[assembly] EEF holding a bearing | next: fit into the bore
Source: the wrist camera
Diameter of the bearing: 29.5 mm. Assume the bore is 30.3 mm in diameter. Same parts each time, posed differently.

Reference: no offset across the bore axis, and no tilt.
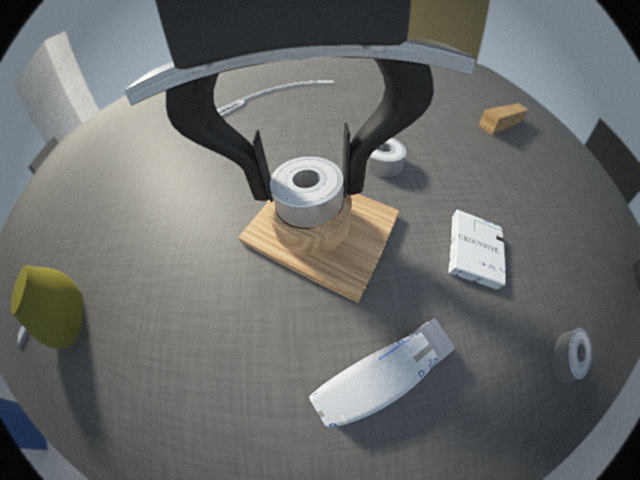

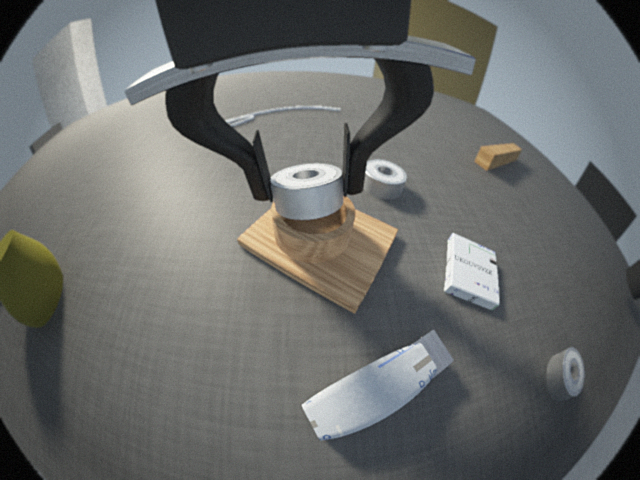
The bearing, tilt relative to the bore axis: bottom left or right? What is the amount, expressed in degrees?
8.7 degrees right
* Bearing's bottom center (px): [309, 202]
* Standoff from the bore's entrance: 4.3 mm

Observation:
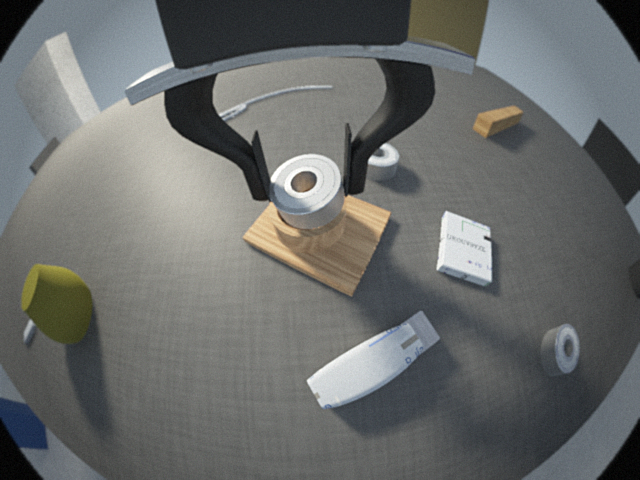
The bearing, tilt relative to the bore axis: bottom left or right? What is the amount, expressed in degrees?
10.0 degrees right
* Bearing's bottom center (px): [311, 198]
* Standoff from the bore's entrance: 9.1 mm

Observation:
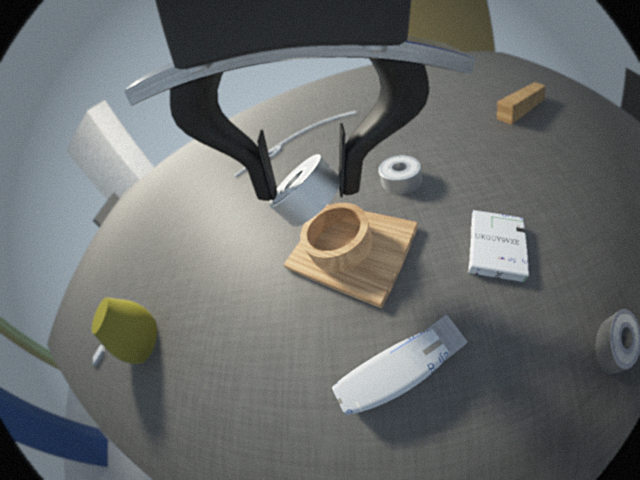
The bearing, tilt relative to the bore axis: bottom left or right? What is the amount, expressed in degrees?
17.8 degrees right
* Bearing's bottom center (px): [314, 199]
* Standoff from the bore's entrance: 26.9 mm

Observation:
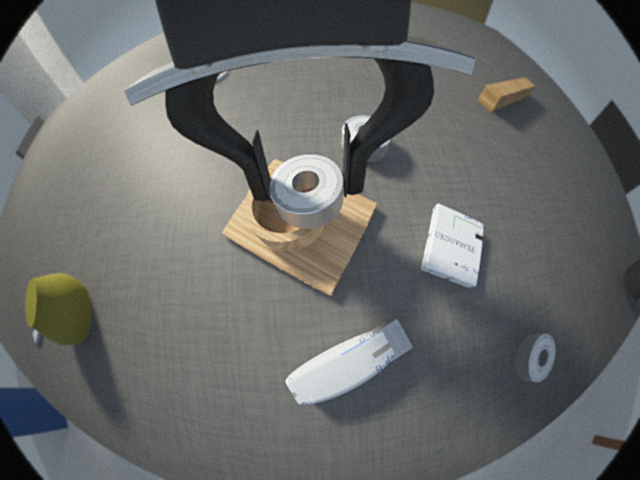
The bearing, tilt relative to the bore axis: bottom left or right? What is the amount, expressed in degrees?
2.3 degrees right
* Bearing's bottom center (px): [309, 198]
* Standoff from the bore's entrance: 1.5 mm

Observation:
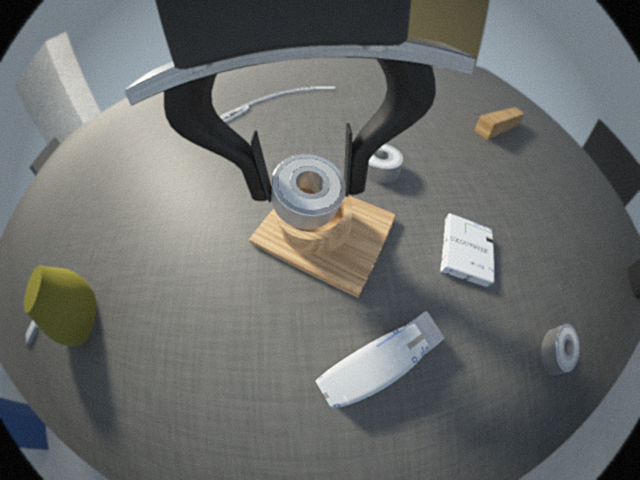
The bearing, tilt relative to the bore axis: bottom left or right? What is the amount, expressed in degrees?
12.4 degrees left
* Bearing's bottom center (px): [305, 198]
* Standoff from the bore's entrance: 11.1 mm

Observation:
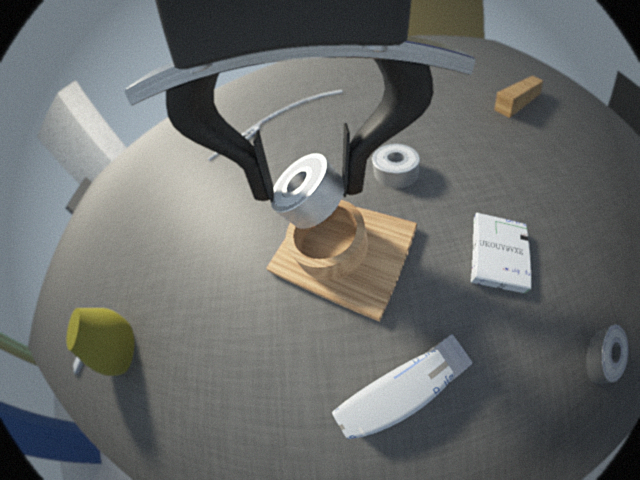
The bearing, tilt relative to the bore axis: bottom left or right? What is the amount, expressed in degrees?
19.3 degrees right
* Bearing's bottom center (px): [315, 198]
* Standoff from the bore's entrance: 13.7 mm

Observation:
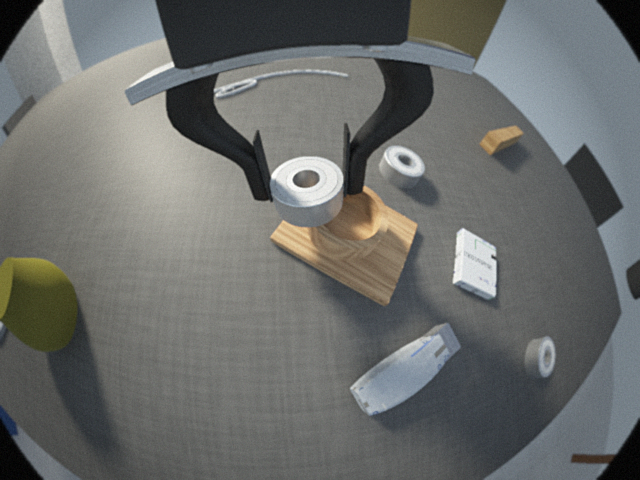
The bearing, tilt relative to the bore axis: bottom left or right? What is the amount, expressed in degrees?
10.8 degrees right
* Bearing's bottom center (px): [308, 200]
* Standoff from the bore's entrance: 4.2 mm
